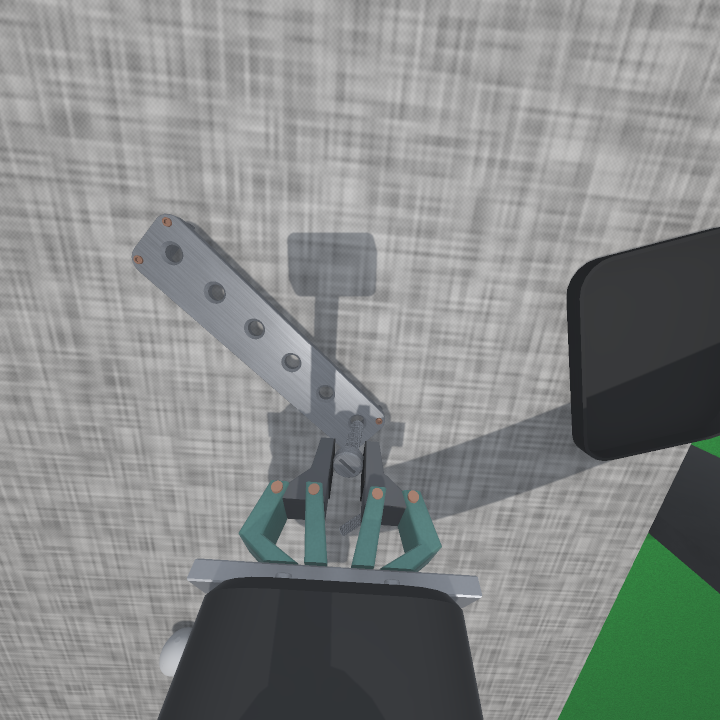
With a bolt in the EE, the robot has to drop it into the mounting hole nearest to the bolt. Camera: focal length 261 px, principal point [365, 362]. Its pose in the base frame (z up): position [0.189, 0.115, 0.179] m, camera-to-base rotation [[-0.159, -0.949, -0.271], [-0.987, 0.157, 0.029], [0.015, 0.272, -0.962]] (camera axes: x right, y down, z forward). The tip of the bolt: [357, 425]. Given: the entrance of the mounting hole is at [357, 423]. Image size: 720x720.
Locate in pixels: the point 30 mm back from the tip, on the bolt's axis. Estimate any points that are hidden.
[349, 455]

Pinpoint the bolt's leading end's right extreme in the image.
[363, 426]

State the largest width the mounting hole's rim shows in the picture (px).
14 px

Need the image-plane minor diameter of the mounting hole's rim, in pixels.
12 px

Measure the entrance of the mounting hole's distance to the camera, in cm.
17.8 cm

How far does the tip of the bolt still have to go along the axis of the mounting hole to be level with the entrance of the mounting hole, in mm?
7.7 mm

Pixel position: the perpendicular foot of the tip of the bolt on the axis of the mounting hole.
[357, 429]

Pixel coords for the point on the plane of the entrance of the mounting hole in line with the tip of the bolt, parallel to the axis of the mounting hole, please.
[357, 419]

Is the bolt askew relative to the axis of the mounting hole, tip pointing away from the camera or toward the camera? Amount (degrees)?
Toward, 2°

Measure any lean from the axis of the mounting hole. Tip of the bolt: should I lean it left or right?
Left.

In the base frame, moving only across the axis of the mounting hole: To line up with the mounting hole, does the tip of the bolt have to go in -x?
Yes

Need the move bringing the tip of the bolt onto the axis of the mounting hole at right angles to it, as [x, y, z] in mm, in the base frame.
[-2.3, 0.6, 0.0]

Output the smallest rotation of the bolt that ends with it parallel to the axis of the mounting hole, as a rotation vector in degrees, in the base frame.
[7, 0, 0]

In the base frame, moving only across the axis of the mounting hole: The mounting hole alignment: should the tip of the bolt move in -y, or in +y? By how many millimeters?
+y, 0.6 mm

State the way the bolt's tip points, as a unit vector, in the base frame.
[0.00, -0.12, -0.99]
